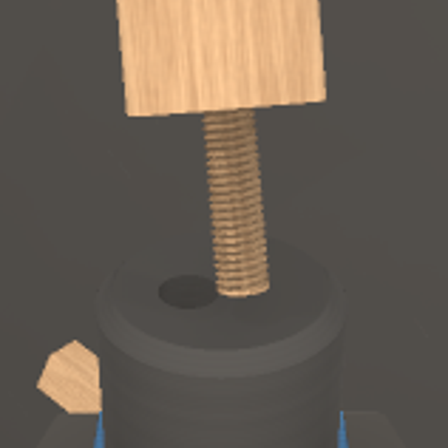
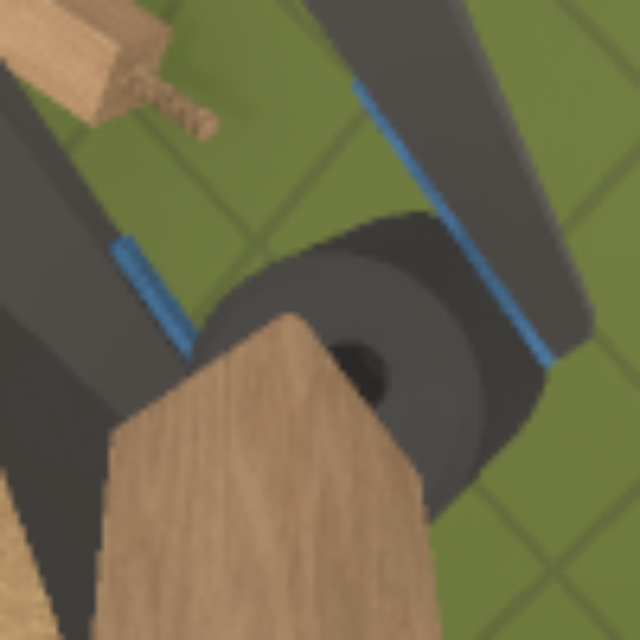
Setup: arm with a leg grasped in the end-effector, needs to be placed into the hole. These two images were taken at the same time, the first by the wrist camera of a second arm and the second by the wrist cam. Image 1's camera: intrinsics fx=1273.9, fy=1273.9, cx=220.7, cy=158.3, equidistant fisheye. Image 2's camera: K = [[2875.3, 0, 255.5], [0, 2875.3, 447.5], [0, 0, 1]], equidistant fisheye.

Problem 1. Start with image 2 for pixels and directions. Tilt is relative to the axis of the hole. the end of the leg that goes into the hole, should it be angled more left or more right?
right
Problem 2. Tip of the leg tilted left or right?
Left
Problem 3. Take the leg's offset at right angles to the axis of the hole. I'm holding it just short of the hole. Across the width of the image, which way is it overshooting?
To the left.
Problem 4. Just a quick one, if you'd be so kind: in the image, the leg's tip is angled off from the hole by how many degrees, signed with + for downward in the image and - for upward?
-12°
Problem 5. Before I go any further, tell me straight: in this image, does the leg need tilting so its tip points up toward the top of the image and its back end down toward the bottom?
No
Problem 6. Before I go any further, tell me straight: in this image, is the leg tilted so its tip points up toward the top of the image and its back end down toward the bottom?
Yes
